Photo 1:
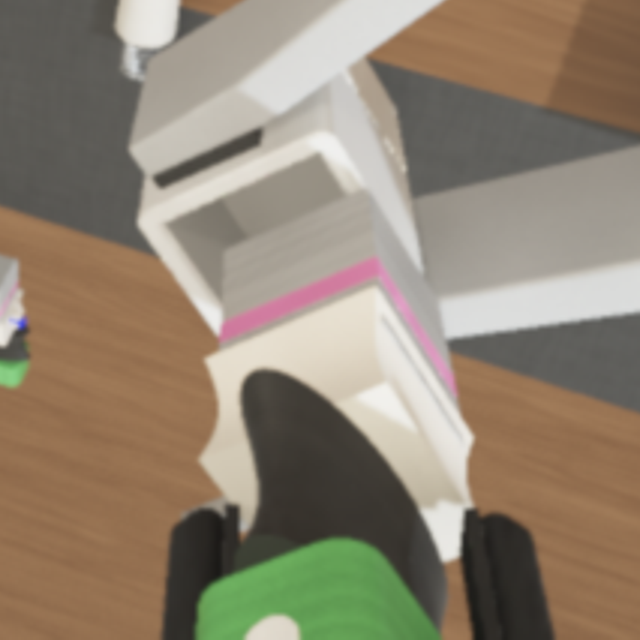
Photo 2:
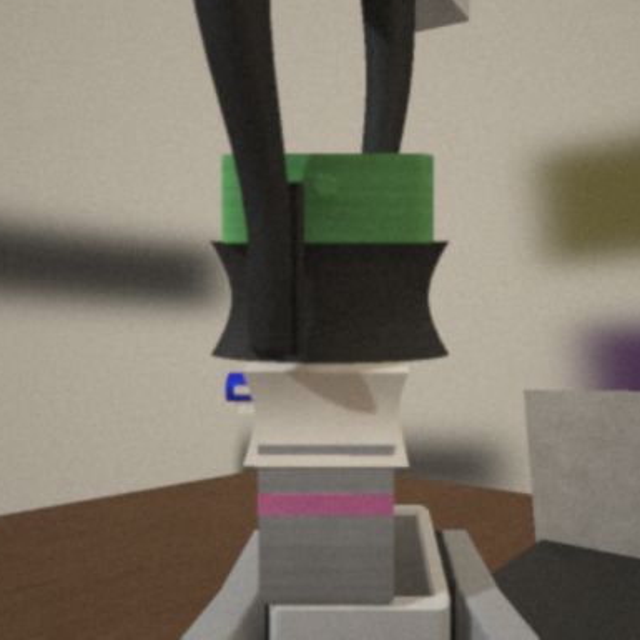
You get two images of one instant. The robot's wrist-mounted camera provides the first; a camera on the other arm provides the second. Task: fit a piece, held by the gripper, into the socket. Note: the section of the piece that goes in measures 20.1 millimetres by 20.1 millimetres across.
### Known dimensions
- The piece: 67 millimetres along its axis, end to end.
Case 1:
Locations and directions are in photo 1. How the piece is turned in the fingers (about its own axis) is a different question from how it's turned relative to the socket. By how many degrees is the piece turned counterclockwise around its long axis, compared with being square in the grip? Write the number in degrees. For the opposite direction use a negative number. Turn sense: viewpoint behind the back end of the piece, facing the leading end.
30

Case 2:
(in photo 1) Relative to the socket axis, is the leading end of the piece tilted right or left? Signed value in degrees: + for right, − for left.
0

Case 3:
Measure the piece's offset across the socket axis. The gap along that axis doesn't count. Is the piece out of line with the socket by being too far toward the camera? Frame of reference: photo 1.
No

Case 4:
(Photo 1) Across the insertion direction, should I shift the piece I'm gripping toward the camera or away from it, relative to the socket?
I should shift it toward the camera.
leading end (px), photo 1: (332, 271)
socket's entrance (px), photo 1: (282, 254)
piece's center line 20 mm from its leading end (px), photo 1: (340, 388)
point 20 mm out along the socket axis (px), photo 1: (284, 369)
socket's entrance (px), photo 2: (360, 547)
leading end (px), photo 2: (330, 561)
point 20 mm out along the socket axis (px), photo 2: (360, 436)
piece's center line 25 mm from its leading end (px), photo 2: (330, 415)
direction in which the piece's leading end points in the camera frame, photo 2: [0.00, 1.00, 0.03]
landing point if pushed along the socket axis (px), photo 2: (330, 564)
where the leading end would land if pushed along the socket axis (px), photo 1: (332, 269)
